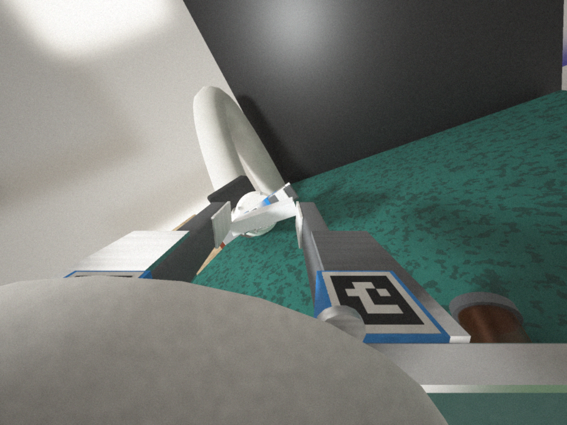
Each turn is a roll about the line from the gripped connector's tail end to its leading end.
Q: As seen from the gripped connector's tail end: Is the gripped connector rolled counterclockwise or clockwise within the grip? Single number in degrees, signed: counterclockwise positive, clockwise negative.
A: 20
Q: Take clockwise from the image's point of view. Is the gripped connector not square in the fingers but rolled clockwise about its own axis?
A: no
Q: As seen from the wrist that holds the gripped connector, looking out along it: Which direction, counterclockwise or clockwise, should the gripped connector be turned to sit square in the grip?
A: clockwise
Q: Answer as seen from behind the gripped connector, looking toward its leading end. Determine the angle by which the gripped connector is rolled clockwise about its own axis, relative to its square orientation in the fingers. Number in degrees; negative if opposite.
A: -20
